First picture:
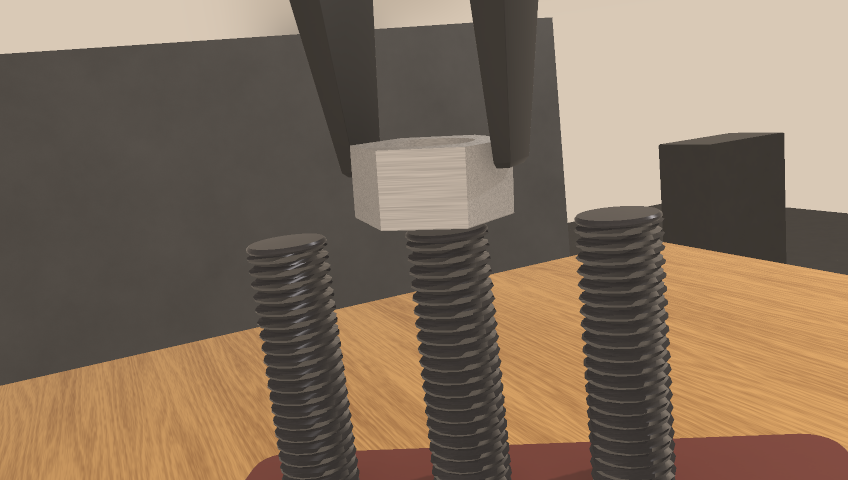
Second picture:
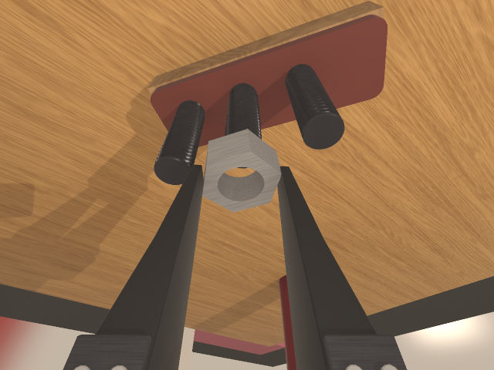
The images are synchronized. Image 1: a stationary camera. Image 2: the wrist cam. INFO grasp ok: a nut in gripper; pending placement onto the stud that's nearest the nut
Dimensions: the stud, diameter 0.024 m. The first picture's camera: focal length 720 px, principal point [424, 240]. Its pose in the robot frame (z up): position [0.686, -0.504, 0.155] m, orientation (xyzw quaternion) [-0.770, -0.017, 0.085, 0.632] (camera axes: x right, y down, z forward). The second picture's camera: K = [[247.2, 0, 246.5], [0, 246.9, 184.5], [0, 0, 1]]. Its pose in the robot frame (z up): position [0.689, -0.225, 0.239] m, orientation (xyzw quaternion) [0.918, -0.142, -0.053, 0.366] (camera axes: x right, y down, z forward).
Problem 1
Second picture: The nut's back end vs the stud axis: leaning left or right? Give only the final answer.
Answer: right
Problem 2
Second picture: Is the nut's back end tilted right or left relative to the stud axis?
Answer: right
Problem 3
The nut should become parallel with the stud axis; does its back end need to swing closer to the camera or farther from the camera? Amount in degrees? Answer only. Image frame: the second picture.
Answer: 0°
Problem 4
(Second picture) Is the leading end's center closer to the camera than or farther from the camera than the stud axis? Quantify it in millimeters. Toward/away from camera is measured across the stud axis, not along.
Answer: 2.5 mm farther
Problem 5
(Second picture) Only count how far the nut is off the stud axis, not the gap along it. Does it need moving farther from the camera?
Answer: No.
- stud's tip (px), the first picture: [445, 227]
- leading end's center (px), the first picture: [433, 216]
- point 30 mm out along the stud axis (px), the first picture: [434, 119]
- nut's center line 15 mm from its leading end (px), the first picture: [430, 161]
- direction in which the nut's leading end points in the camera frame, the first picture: [0.06, 0.98, 0.21]
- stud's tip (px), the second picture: [243, 154]
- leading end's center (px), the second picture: [239, 161]
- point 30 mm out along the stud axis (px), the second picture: [242, 189]
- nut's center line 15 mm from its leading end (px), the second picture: [240, 178]
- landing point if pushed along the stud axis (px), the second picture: [239, 157]
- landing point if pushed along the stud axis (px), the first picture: [435, 229]
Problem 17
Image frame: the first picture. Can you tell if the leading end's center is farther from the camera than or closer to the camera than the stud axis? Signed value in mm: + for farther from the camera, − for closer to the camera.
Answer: -1.3
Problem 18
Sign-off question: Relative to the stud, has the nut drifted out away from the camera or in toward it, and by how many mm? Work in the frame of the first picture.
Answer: In toward the camera, 1.3 mm
